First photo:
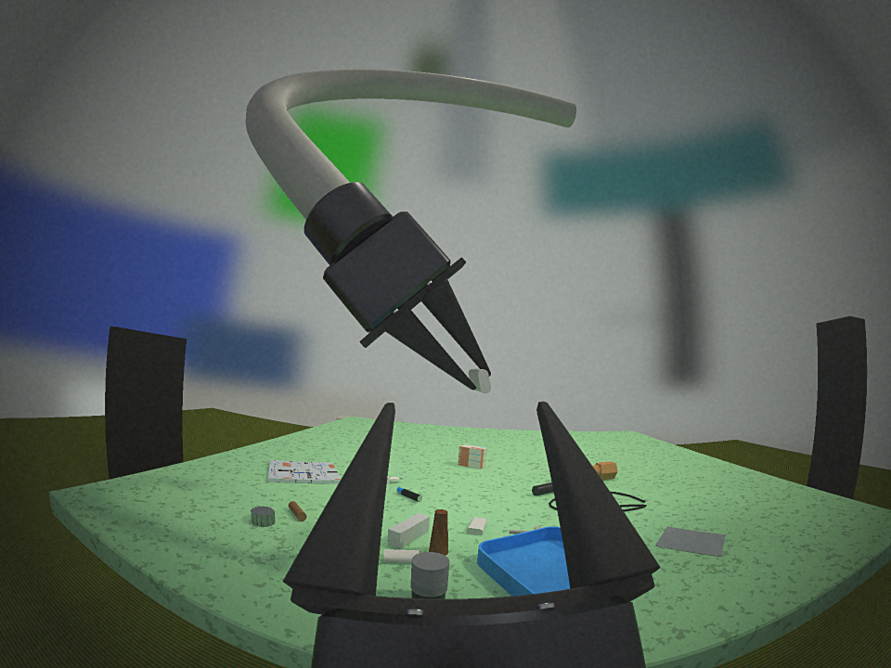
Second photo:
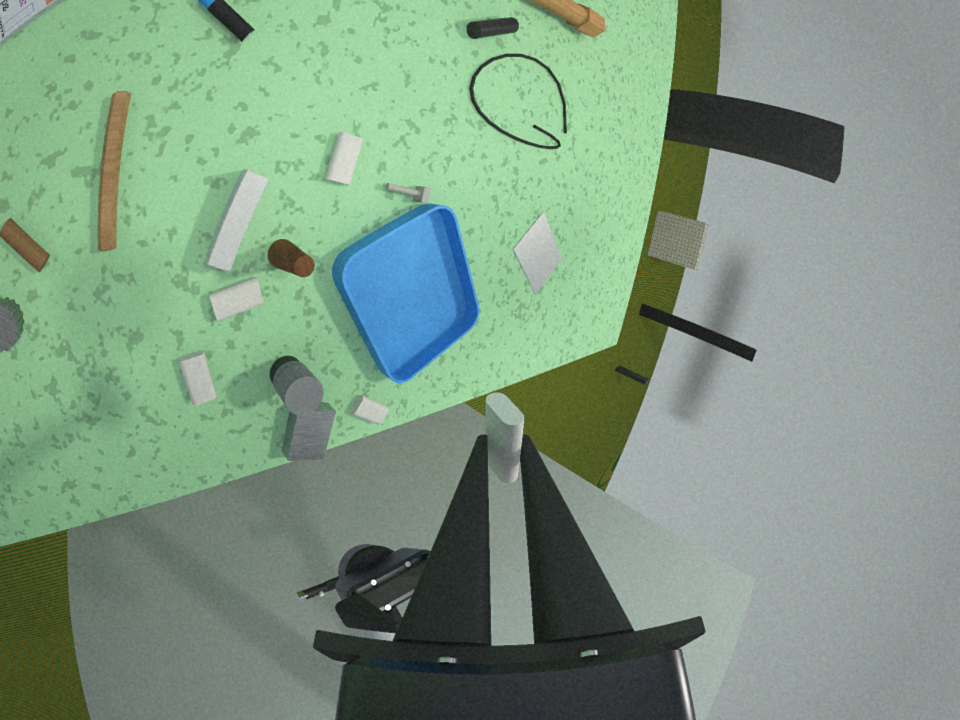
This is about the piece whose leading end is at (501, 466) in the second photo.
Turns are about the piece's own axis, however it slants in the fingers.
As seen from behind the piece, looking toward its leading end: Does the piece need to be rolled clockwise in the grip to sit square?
yes
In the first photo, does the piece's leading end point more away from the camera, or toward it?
toward
